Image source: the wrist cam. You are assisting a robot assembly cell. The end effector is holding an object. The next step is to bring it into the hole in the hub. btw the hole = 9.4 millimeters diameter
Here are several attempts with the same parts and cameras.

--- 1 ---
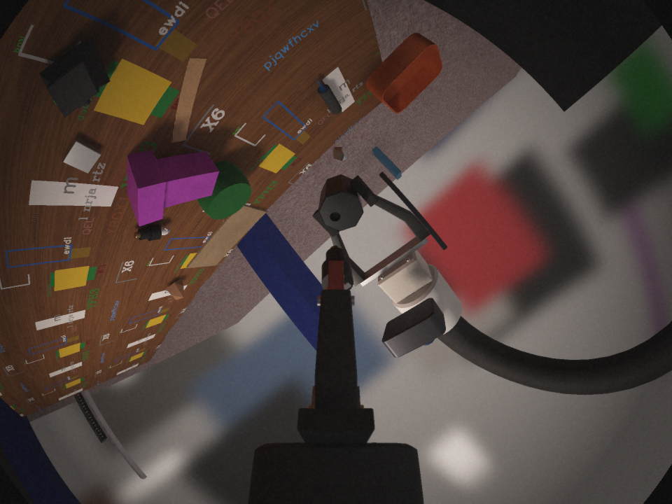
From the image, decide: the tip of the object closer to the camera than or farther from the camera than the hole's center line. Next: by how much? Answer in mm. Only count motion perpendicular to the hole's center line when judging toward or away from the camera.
4 mm farther
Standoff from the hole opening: 47 mm

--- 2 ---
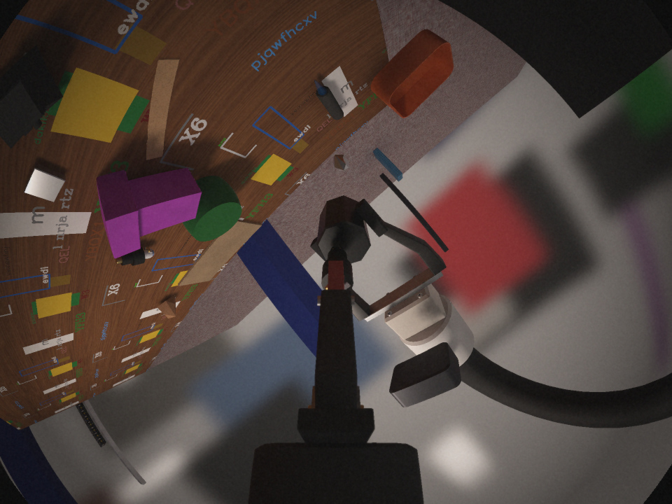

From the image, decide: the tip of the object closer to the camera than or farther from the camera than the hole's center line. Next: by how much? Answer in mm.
0 mm
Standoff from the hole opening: 0 mm

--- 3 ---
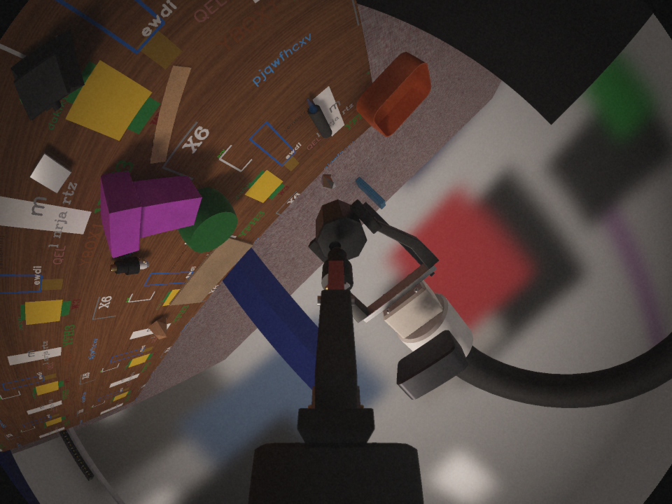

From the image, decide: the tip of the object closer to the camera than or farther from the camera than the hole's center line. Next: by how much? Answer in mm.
1 mm closer
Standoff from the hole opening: 10 mm

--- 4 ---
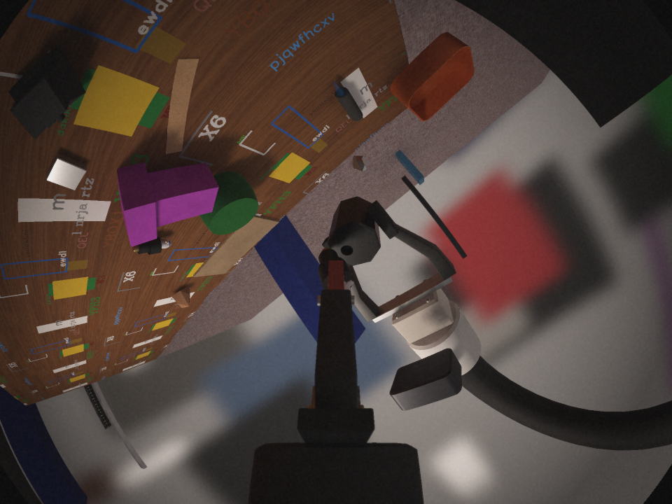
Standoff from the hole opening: 5 mm

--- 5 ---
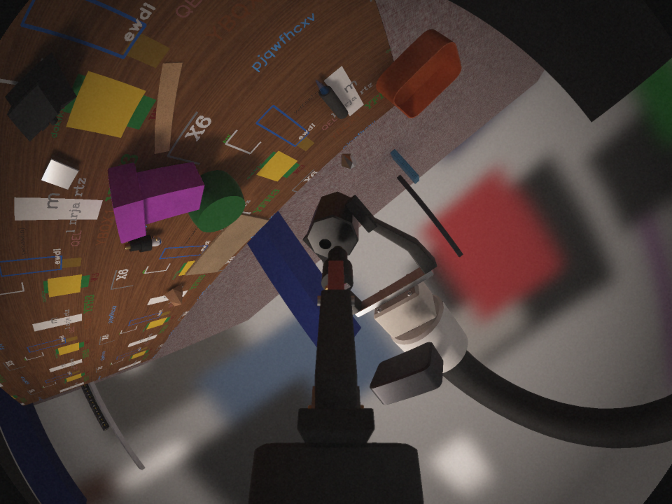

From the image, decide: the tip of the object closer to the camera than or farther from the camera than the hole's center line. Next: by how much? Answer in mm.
2 mm closer
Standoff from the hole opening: 7 mm

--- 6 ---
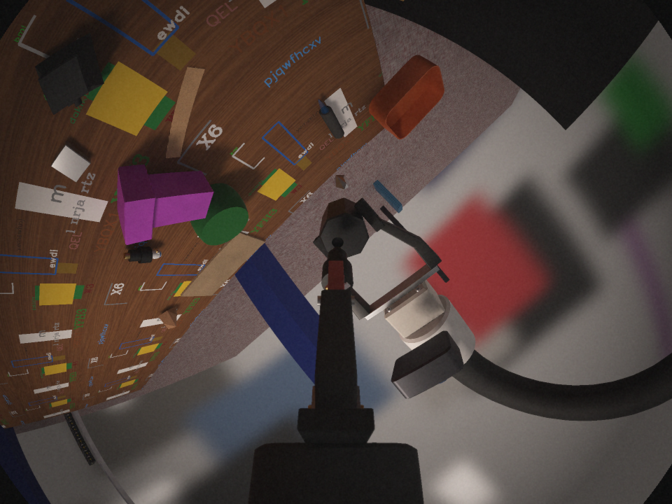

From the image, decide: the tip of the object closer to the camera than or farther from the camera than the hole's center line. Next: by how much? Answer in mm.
0 mm
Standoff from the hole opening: 16 mm

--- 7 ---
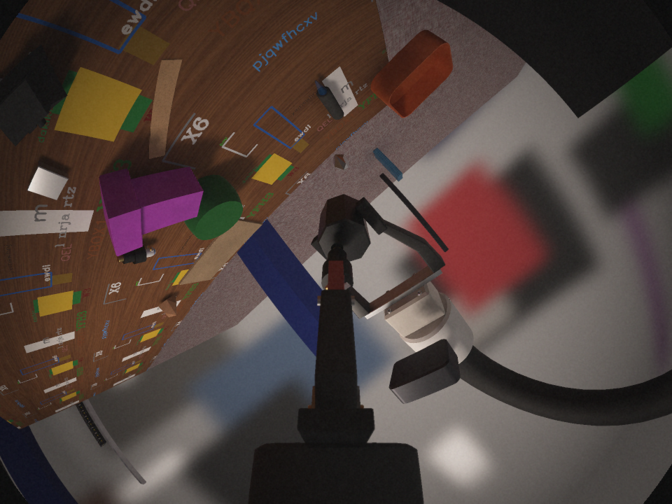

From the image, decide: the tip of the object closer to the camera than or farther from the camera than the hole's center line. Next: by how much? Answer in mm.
0 mm
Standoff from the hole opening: 4 mm

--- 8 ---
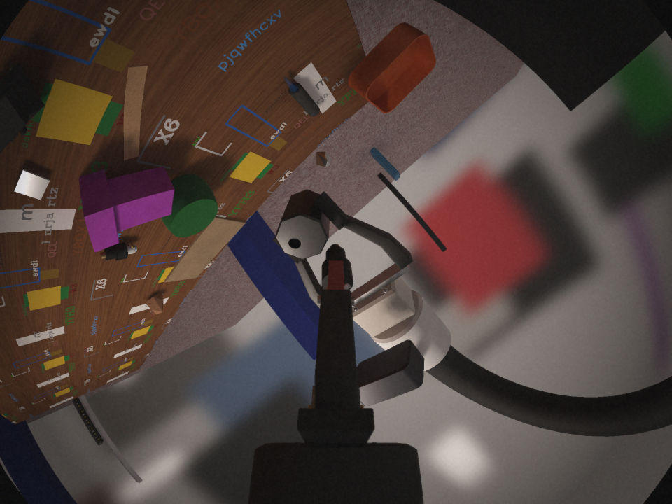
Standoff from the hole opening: 2 mm
